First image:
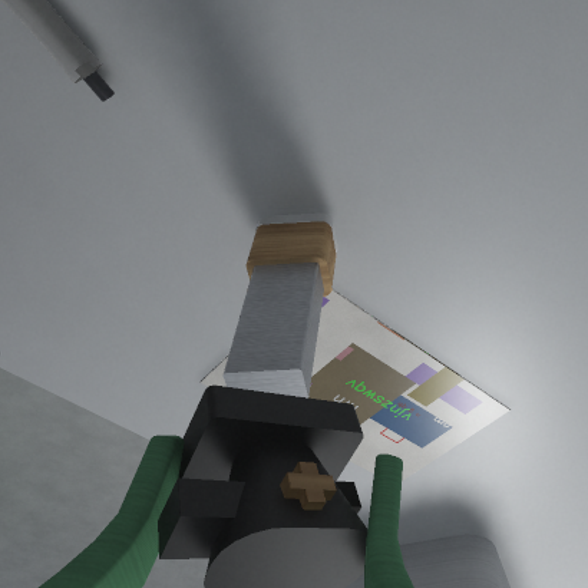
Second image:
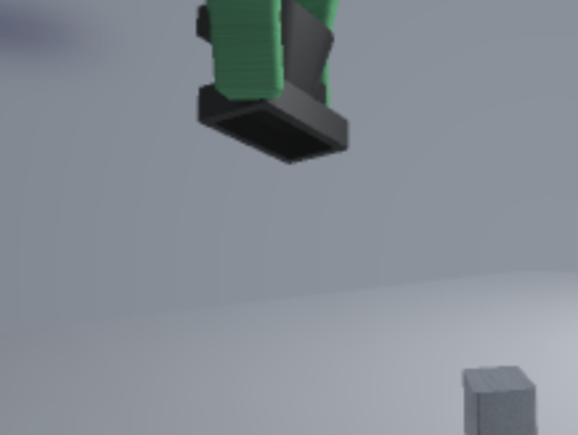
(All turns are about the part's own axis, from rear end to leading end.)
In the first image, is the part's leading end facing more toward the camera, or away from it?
away

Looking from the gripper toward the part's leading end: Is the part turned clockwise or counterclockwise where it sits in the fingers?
clockwise

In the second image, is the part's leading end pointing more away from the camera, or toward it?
toward
